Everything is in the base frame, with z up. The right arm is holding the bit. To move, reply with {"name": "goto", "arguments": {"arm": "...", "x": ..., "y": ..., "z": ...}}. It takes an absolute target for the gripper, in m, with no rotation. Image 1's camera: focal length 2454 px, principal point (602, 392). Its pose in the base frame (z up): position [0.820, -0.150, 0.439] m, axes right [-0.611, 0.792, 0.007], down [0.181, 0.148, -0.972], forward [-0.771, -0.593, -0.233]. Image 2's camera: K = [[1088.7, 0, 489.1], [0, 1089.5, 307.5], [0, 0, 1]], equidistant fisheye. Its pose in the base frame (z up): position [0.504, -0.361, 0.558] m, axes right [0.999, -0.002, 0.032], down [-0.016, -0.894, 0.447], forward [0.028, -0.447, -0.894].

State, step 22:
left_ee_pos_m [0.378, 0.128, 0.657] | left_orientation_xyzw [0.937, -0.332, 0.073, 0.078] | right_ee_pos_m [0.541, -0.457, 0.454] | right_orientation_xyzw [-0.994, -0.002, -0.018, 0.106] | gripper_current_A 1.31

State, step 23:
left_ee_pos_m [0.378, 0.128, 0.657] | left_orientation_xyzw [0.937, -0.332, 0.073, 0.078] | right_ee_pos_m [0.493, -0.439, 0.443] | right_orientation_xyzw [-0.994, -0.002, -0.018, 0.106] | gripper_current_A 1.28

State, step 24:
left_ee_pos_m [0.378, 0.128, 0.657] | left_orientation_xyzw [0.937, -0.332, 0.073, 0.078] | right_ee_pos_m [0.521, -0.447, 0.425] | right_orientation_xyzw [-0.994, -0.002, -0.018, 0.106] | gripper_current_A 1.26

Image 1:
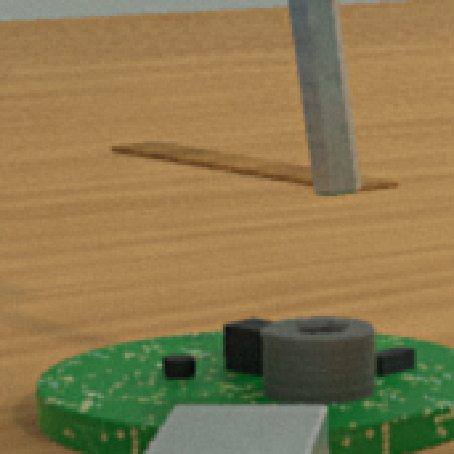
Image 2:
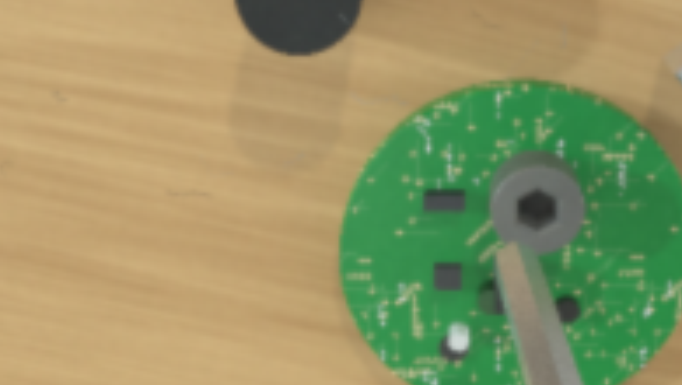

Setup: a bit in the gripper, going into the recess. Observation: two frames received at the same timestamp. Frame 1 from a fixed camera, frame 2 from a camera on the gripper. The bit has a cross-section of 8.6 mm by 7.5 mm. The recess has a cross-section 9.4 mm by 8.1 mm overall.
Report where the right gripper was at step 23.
[0.493, -0.439, 0.443]

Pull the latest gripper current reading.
1.26 A

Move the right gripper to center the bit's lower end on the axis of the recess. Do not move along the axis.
{"name": "goto", "arguments": {"arm": "right", "x": 0.527, "y": -0.447, "z": 0.425}}
